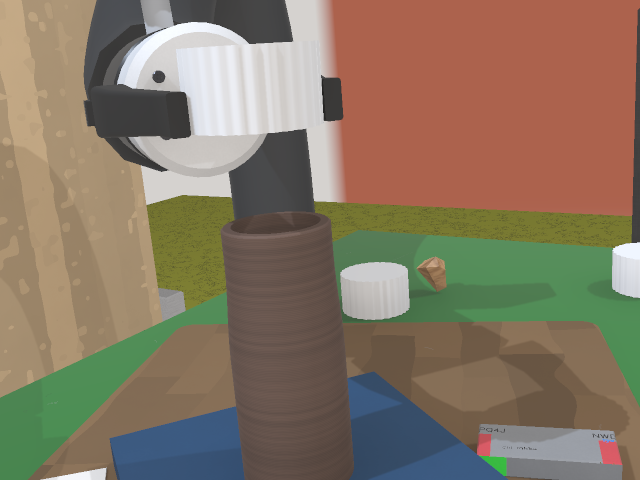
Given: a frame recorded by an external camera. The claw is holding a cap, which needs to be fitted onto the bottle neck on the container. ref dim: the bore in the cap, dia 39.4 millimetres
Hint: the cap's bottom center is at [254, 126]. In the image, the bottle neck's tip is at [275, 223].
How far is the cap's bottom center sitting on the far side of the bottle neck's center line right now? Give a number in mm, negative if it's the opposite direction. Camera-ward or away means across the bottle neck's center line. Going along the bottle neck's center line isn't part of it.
-11.3
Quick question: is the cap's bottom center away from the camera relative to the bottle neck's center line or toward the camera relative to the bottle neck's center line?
Toward
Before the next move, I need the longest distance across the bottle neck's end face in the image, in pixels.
106 px
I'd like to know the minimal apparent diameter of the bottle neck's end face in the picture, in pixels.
23 px
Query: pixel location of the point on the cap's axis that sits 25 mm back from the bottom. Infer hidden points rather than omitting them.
[248, 46]
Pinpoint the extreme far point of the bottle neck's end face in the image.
[274, 212]
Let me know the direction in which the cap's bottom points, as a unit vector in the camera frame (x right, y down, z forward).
[0.06, 0.96, 0.26]
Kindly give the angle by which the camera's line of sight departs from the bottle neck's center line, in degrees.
77.7°
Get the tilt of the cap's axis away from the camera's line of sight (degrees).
84.4°
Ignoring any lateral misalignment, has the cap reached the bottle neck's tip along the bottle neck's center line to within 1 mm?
No
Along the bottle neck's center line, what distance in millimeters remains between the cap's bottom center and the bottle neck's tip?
34.8 mm
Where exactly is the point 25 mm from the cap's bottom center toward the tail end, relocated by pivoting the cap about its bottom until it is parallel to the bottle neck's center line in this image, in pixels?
[246, 47]
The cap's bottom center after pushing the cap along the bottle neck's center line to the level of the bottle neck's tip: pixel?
[265, 231]
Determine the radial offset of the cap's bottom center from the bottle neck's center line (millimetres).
11.9 mm
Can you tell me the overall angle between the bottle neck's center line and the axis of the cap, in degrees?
1.4°
